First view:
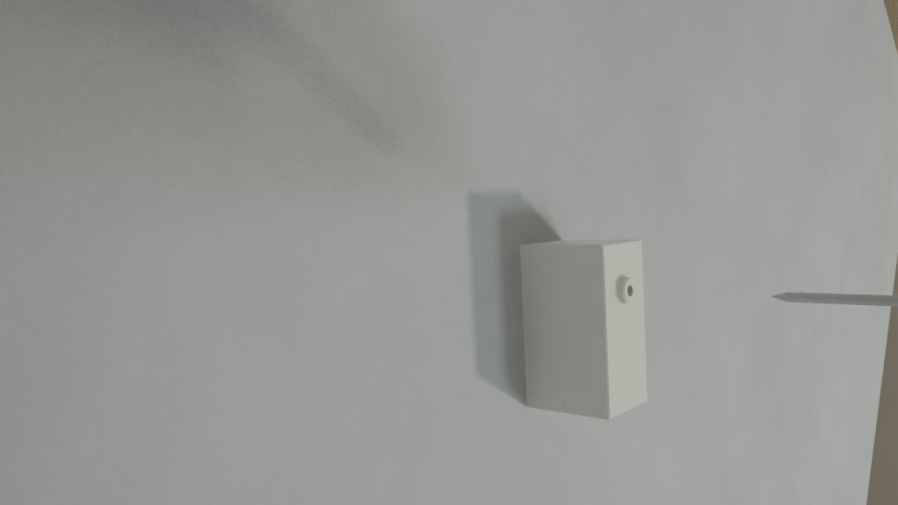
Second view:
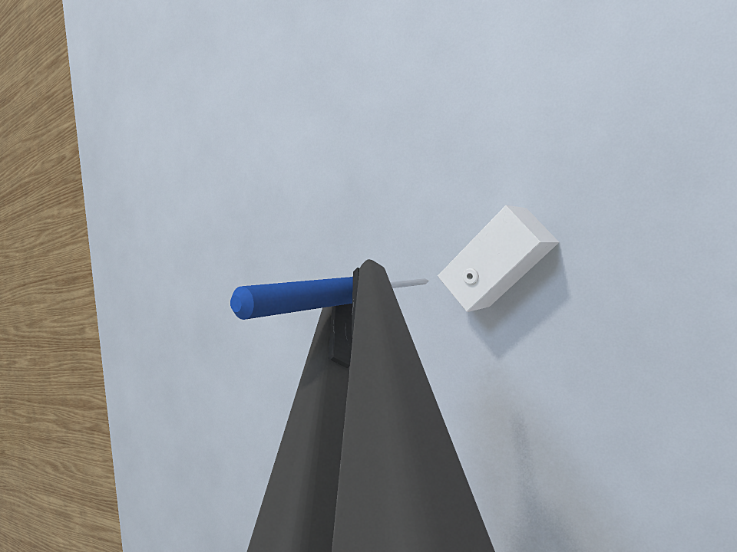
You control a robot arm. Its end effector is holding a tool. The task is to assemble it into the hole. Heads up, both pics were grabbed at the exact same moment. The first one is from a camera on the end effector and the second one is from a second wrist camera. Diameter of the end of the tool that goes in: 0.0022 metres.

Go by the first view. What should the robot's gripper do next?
It's lined up and straight, so slide it straight in.

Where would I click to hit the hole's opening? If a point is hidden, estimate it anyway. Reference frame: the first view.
(630, 290)

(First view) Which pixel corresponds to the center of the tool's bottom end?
(772, 296)

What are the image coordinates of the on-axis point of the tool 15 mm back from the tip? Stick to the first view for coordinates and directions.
(848, 299)

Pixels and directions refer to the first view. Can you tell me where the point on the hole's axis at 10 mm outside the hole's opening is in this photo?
(668, 291)

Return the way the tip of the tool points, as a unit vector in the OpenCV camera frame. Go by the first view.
[-0.76, 0.00, 0.65]

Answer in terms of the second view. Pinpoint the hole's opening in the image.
(469, 276)

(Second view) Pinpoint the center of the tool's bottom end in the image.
(428, 280)

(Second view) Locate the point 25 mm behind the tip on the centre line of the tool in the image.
(389, 285)

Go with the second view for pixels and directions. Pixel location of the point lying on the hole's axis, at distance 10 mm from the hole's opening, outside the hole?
(458, 277)

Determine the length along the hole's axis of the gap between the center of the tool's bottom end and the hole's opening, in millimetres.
33.6

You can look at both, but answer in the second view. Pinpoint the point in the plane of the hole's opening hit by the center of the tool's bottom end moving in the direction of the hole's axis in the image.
(469, 275)

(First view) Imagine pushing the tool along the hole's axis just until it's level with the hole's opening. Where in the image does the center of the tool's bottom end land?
(630, 291)
